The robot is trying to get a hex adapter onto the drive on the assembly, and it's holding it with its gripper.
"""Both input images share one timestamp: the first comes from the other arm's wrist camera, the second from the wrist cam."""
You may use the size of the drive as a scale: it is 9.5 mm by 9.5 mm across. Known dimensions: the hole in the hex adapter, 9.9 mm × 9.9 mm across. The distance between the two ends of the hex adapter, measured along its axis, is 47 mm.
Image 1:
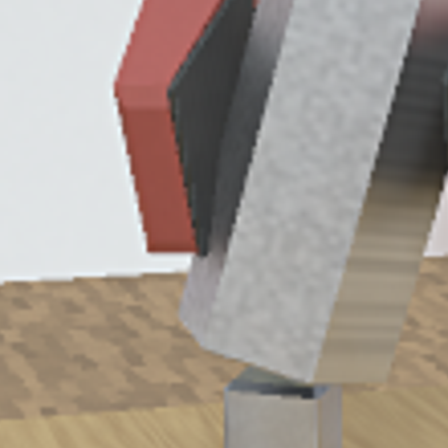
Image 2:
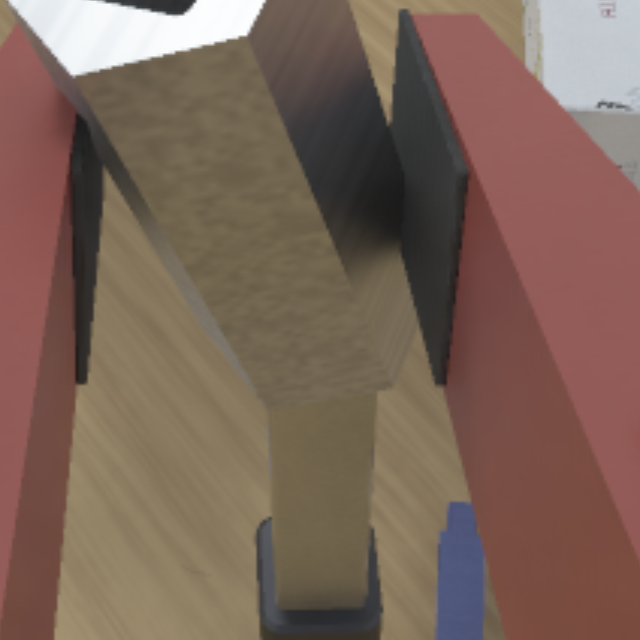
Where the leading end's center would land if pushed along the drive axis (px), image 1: (279, 377)
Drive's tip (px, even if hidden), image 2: (318, 335)
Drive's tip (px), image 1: (284, 372)
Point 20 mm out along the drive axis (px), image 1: (288, 162)
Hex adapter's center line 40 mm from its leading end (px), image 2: (183, 12)
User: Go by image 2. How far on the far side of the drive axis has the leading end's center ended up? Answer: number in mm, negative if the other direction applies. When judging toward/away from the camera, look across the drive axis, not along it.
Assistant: 1.6
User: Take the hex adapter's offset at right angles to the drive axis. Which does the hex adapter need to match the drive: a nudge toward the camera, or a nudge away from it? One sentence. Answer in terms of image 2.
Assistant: It needs a nudge toward the camera.
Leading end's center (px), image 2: (317, 303)
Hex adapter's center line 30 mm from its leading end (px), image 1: (367, 34)
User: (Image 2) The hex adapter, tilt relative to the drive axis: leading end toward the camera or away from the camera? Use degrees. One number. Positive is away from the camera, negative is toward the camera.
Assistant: 7
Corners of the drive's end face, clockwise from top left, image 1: (231, 380), (256, 358), (335, 365), (313, 388)
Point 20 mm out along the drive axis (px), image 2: (319, 187)
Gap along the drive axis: 2.5 mm
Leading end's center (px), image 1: (279, 351)
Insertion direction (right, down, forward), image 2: [0.07, 0.73, 0.68]
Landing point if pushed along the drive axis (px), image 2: (317, 320)
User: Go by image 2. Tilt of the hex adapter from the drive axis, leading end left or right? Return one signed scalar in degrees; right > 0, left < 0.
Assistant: 13
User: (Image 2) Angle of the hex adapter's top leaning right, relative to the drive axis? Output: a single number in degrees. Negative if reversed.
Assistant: -13
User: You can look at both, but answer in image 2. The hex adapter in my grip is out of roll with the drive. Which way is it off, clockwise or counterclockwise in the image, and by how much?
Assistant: Clockwise, by 28°.
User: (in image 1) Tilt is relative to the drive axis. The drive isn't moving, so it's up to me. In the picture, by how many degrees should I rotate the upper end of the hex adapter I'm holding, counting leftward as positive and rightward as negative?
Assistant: 14°
